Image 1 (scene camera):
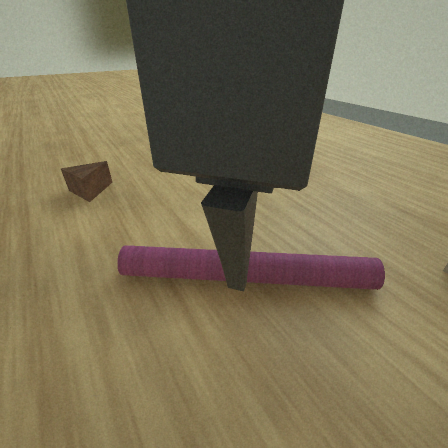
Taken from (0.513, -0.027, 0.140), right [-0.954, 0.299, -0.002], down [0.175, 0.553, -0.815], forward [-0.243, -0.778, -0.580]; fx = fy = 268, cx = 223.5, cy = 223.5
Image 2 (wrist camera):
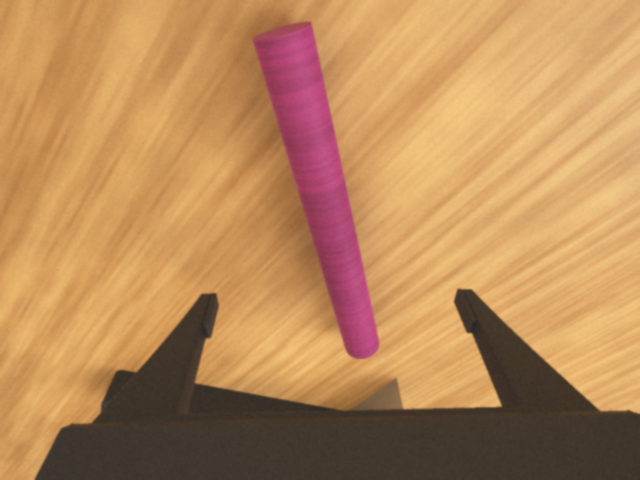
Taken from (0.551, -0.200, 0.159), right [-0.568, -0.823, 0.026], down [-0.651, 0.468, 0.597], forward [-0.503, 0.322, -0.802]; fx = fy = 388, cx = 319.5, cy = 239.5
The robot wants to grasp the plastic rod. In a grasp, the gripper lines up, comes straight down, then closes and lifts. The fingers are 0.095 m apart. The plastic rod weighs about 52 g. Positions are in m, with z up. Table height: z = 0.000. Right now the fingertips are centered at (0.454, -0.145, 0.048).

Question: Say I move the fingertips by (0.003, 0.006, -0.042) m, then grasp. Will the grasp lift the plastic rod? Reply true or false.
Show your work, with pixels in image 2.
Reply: Open fingertips: (220, 237) and (414, 234)
Their height above the table: 0.005 m
Way in: clear.
The fingers overlap it by 0.016 m from their tips.
Width at the pads: 0.021 m
Once gripped, the pads press on it about 10° from head-on.
Weight: about 52 g
Center of mass: (332, 230), 0.007 m horizontally from the middle of where it's gripped
The pads can hold that.
Answer: true
